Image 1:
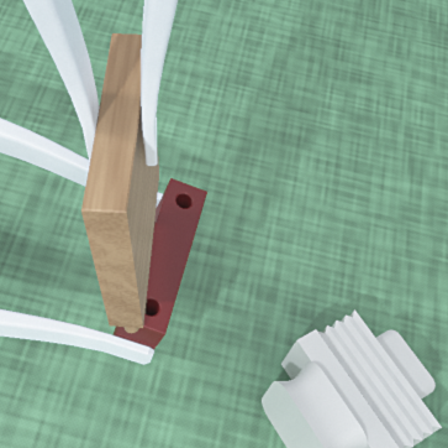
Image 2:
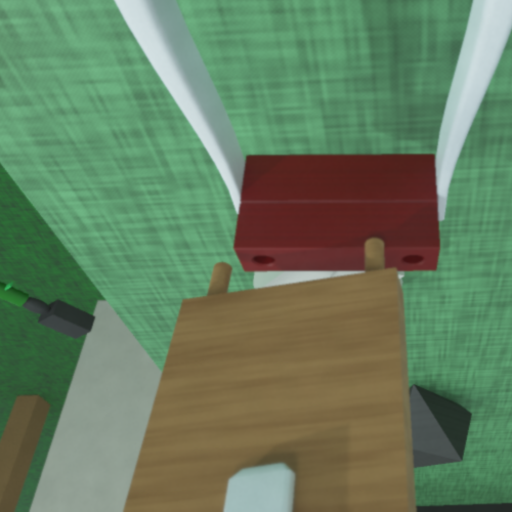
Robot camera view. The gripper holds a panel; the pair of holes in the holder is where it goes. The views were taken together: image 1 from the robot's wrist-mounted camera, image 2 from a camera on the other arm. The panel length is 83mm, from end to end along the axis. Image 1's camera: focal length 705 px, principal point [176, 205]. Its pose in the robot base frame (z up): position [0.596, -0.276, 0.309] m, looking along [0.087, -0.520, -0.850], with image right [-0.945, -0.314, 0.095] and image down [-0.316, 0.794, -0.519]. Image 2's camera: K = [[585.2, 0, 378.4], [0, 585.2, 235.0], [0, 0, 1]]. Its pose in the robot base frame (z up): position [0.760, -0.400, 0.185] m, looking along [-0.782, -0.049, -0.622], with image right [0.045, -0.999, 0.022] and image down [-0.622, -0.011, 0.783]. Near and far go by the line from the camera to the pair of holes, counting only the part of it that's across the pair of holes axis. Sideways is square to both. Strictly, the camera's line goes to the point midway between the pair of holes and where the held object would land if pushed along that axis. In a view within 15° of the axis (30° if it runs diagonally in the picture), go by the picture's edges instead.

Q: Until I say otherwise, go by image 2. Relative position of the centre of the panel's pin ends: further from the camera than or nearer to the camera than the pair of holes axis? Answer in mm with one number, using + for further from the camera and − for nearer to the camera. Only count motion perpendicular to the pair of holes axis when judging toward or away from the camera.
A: -7
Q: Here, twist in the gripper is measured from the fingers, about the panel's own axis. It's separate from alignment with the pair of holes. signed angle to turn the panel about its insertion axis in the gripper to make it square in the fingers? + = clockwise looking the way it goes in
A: -6°
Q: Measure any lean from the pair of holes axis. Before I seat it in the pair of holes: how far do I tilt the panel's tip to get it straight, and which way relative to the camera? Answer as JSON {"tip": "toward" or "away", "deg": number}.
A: {"tip": "toward", "deg": 16}
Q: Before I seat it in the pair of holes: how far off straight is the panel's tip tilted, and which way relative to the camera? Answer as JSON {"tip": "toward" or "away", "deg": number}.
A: {"tip": "away", "deg": 16}
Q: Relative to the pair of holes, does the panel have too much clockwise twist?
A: No.
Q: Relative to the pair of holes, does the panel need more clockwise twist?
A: Yes.
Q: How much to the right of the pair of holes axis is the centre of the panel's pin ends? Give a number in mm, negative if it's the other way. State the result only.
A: -12
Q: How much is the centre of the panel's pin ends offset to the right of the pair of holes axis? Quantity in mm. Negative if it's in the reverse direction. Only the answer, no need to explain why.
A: -12
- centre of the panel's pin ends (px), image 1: [138, 266]
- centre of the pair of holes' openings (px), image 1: [168, 251]
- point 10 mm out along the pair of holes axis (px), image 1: [174, 240]
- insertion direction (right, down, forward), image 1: [-0.24, 0.45, 0.86]
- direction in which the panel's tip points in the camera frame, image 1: [0.02, 0.54, 0.84]
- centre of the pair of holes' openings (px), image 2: [338, 260]
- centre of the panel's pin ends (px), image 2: [297, 255]
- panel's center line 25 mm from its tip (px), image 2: [289, 325]
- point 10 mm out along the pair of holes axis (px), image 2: [337, 290]
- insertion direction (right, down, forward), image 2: [0.00, -0.87, 0.49]
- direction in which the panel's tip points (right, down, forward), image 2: [-0.02, -0.71, 0.71]
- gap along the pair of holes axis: 3 mm
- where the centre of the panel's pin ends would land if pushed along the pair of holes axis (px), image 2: [298, 247]
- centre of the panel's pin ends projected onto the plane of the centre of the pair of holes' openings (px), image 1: [137, 269]
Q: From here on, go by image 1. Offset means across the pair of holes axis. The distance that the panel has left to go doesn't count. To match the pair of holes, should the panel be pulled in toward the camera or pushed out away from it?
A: Pushed out
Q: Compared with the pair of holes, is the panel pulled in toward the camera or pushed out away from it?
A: Pulled in
